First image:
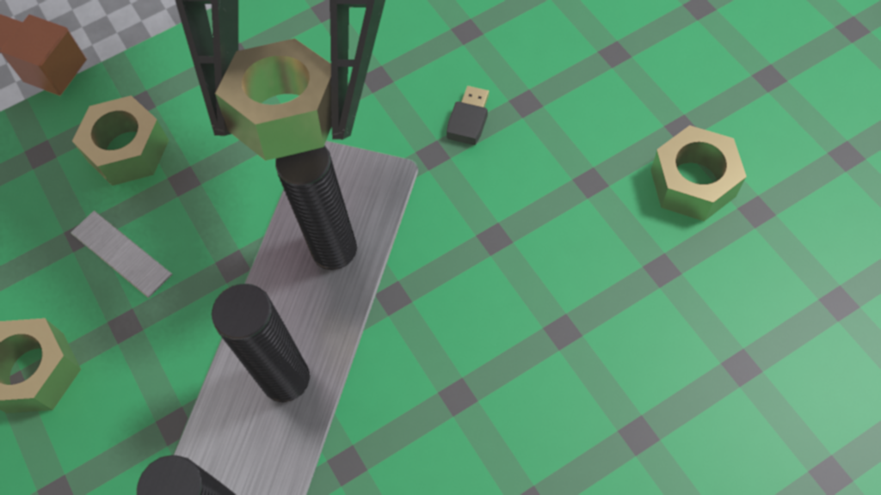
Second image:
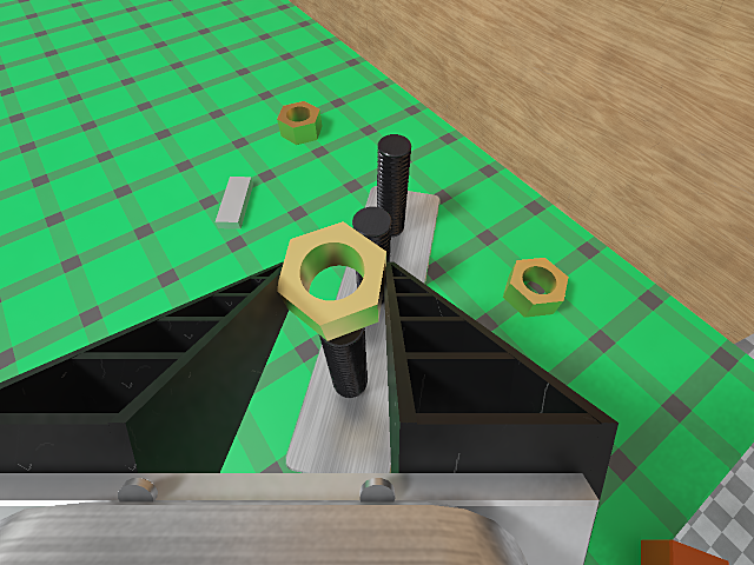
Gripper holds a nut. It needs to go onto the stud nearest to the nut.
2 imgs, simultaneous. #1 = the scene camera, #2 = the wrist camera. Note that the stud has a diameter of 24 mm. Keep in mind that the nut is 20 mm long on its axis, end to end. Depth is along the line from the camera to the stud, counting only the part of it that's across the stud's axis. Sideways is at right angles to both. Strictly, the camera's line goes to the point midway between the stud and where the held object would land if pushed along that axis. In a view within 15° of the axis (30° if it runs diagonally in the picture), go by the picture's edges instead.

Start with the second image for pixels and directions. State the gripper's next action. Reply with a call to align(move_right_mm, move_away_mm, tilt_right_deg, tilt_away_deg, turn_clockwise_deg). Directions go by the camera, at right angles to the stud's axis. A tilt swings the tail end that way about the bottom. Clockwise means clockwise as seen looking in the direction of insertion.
align(-1.0, 0.1, 3, 8, 0)
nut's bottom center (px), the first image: (284, 117)
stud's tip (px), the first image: (302, 159)
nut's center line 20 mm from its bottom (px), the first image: (275, 80)
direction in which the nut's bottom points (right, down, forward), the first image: [0.02, 0.56, 0.83]
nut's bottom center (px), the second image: (338, 291)
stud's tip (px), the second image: (341, 324)
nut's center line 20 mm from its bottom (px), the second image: (332, 271)
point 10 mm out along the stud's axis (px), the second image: (339, 314)
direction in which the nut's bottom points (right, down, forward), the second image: [0.02, 0.41, 0.91]
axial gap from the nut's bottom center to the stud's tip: 31.1 mm
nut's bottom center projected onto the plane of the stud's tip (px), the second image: (343, 324)
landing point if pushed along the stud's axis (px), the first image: (299, 159)
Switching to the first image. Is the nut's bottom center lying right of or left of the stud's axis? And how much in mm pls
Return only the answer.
left, 1.0 mm
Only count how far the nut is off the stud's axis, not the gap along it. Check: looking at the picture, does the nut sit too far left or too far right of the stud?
Too far left
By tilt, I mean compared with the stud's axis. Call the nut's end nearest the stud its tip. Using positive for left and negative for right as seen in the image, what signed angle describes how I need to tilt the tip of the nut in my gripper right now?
-5°
